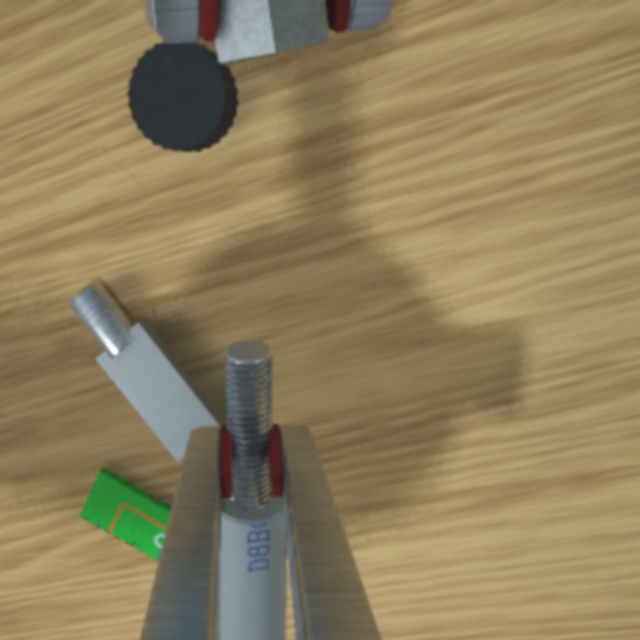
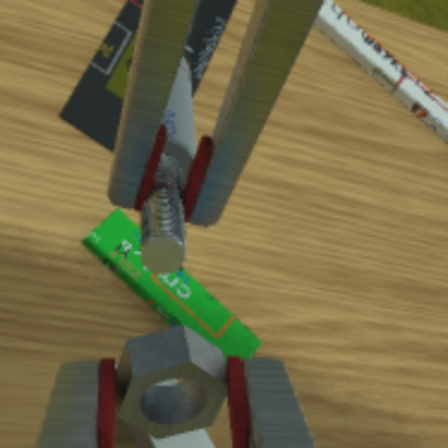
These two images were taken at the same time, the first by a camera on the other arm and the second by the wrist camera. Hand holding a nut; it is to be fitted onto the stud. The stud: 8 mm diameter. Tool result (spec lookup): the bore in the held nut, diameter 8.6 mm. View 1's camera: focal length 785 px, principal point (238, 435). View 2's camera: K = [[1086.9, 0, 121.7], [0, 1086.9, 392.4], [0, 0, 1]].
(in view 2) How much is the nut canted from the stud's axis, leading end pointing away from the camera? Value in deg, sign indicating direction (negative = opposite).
-9

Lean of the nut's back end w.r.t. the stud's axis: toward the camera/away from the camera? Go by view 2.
Away

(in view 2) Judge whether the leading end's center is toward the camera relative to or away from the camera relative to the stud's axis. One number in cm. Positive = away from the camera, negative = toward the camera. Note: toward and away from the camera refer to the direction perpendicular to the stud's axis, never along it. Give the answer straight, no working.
-1.16

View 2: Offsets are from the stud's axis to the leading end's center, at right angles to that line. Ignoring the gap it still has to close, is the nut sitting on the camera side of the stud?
Yes
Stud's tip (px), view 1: (248, 350)
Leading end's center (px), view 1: (273, 53)
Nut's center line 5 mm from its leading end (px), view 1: (266, 6)
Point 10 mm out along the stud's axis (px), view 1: (247, 293)
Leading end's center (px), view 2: (166, 363)
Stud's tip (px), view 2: (163, 255)
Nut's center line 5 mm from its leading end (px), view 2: (171, 391)
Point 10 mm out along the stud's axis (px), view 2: (164, 288)
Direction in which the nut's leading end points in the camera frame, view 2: [-0.11, -0.74, 0.67]
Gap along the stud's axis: 4.56 cm
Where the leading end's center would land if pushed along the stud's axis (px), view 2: (162, 194)
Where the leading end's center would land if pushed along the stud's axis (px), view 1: (272, 384)

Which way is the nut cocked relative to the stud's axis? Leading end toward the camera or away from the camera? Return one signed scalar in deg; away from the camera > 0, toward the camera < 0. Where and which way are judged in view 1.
-7

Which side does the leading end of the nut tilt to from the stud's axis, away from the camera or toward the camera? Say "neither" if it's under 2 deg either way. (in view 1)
Toward

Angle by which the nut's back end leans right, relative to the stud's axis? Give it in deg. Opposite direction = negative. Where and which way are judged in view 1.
-9
